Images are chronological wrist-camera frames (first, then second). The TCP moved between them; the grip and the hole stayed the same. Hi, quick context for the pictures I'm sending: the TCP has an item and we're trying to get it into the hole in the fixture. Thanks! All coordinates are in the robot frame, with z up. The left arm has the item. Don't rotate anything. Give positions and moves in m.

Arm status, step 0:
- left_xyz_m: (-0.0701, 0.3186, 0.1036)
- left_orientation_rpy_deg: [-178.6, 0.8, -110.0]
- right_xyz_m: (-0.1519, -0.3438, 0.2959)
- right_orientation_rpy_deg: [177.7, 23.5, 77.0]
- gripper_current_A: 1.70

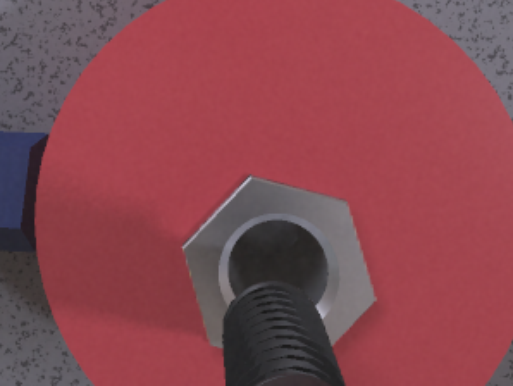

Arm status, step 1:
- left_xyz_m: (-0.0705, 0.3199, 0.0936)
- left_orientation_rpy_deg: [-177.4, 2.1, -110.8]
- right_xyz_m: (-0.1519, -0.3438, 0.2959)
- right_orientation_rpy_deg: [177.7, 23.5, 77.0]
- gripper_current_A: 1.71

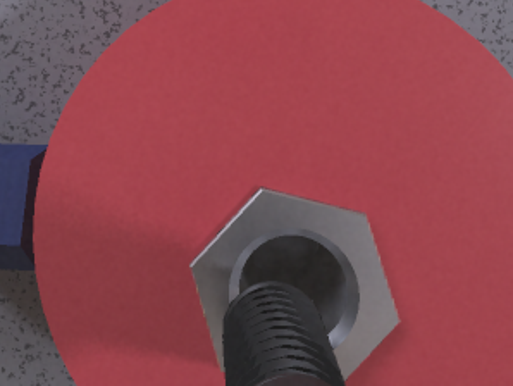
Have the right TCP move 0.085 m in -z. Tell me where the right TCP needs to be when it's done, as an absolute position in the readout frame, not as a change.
(-0.1519, -0.3438, 0.2109)
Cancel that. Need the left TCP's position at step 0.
(-0.0701, 0.3186, 0.1036)
